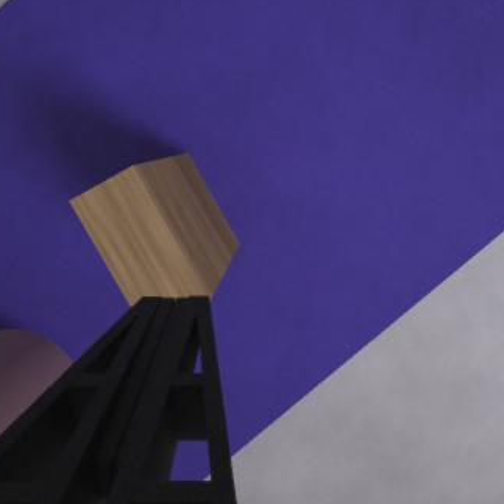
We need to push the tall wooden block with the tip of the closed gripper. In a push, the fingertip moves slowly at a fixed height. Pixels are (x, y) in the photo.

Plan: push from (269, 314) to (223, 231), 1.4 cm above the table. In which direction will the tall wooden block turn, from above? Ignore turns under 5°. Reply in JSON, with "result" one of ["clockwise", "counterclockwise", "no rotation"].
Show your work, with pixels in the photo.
In the photo, it goes mostly up.
The center of mass is at (171, 226). Projected to the push's height, it's at (187, 214).
The push's line passes right of the center of mass.
Pushing up, right of the center of mass, turns it counterclockwise.
Answer: {"result": "counterclockwise"}
